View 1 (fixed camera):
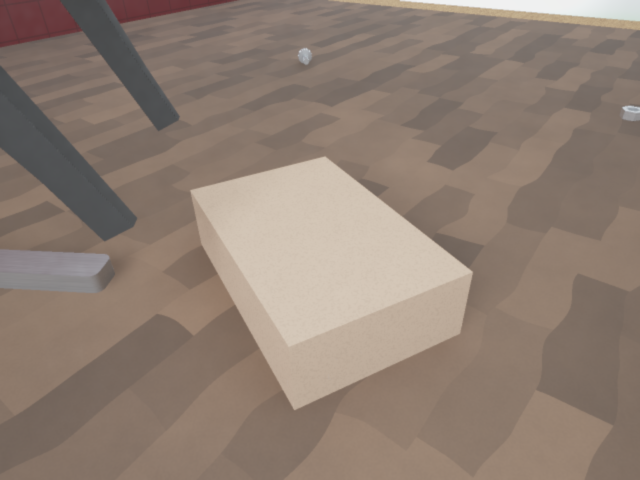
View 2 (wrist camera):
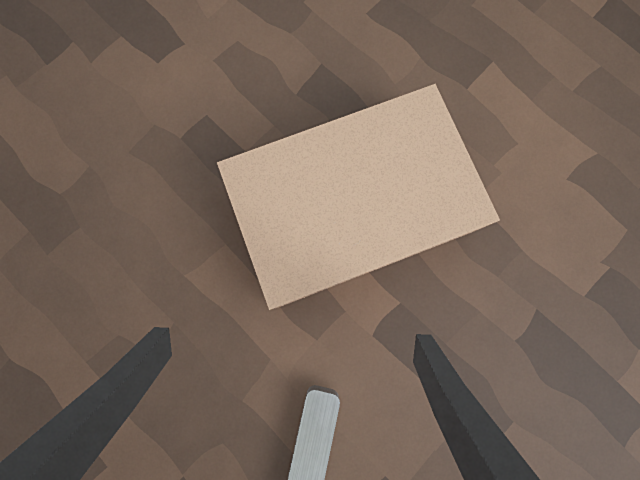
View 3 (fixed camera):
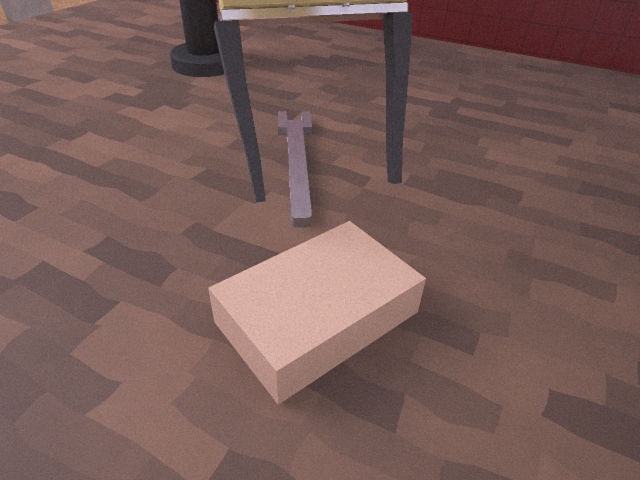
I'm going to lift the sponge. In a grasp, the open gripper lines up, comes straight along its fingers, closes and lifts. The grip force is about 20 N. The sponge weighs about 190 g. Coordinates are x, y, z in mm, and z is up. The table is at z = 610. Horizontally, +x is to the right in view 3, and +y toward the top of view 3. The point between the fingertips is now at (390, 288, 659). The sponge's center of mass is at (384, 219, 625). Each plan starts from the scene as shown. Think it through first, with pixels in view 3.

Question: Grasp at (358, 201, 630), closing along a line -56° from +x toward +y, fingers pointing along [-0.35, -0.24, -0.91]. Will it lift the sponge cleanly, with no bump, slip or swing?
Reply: Open fingertips: (238, 270) and (316, 372)
Their height above the table: 20 mm
Way in: clear.
The fingers overlap it by 14 mm from their tips.
Width at the pads: 70 mm
Once gripped, the pads press on it head-on.
Weight: about 190 g
Center of mass: (318, 300)
The pads can hold that.
Answer: Yes.

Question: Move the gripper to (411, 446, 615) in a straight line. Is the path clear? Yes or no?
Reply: Path of the gripper's tip: (329, 191) to (346, 140)
Height above the table: 49 mm to 5 mm
After 140 mm, a finger hits the wrench at (296, 150).
Answer: No

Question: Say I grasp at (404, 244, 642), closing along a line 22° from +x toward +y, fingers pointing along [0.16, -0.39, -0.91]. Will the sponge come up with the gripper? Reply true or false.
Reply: Open fingertips: (284, 270) and (412, 237)
Their height above the table: 32 mm
Way in: a finger hits the sponge at (280, 265).
Answer: false

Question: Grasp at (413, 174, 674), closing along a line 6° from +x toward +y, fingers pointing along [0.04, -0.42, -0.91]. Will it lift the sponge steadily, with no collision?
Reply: Open fingertips: (287, 305) and (474, 294)
Their height above the table: 64 mm
Way in: clear.
Between the pads: nothing. They close 74 mm to the side of it.
Answer: No

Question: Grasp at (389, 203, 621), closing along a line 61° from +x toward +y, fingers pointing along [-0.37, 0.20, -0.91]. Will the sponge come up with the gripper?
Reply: Open fingertips: (286, 383) and (358, 279)
Their height above the table: 11 mm
Way in: a finger hits the sponge at (384, 266).
Answer: No

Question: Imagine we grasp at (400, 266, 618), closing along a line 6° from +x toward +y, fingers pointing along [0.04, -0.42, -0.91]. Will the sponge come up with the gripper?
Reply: Open fingertips: (277, 261) and (404, 255)
Their height above the table: 8 mm
Way in: clear.
The fingers overlap it by 26 mm from their tips.
They meet a corner or a slope.
That's too steep for friction to hold.
Answer: No.
